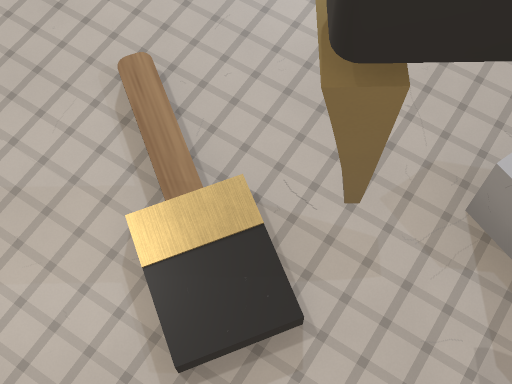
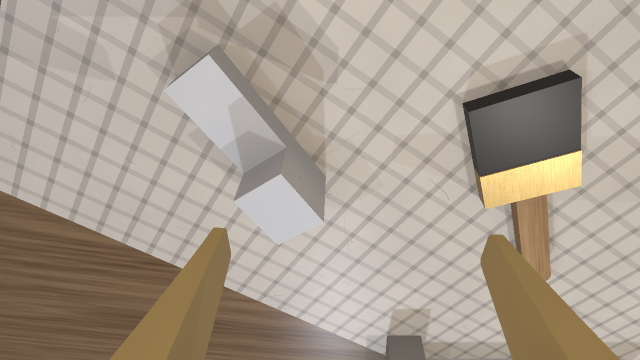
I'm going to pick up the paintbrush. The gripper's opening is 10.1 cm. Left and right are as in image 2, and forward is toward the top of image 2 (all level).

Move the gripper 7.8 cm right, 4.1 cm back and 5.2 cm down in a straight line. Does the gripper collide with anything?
No.
